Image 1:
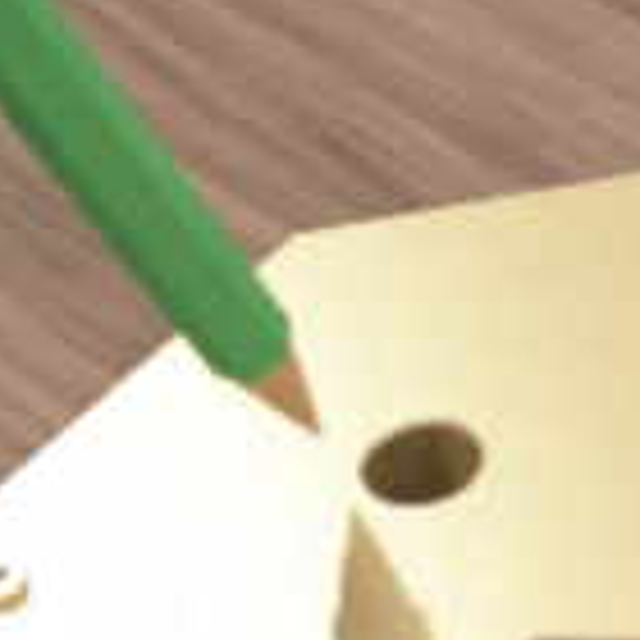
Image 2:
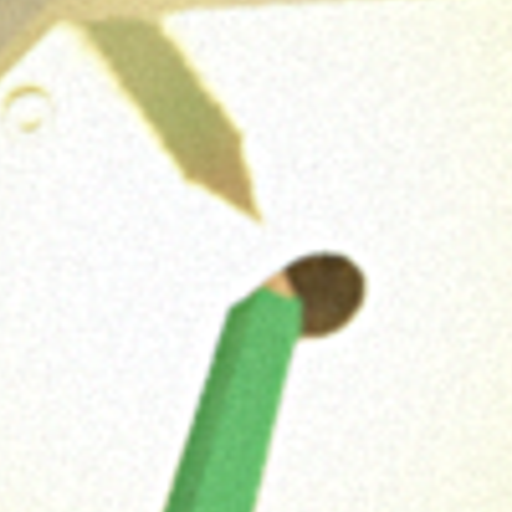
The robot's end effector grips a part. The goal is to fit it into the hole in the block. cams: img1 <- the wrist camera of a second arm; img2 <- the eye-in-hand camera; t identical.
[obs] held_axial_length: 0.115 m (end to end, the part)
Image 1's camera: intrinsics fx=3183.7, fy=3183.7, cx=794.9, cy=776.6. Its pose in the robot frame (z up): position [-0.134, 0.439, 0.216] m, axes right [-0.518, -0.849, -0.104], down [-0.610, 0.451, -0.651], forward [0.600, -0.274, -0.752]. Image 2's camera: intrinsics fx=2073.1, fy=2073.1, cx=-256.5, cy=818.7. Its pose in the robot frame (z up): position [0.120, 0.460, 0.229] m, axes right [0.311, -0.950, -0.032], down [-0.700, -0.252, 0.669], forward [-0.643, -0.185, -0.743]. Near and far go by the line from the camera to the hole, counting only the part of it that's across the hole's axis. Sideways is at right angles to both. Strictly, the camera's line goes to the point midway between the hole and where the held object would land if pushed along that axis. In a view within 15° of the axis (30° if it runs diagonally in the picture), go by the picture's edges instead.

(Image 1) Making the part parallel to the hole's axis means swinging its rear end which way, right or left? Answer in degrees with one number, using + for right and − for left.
15
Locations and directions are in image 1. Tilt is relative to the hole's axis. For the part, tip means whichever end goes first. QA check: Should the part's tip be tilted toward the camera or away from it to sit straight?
The tip should be tilted 6° toward the camera.
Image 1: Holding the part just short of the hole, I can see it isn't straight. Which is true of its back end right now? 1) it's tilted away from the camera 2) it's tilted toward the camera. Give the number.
2
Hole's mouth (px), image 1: [421, 462]
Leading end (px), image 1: [321, 437]
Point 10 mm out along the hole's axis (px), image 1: [396, 366]
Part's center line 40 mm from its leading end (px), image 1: [57, 97]
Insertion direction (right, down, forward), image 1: [0.10, 0.65, 0.75]
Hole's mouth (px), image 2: [315, 296]
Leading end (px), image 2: [277, 270]
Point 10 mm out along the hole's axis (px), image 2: [334, 349]
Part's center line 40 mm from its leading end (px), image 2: [220, 473]
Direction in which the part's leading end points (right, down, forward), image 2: [0.30, -0.59, 0.75]
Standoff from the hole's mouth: 0.004 m
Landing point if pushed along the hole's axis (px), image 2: [270, 249]
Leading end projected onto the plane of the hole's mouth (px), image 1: [333, 476]
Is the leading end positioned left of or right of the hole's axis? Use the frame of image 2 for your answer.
Left
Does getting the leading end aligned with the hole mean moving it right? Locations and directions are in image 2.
Yes
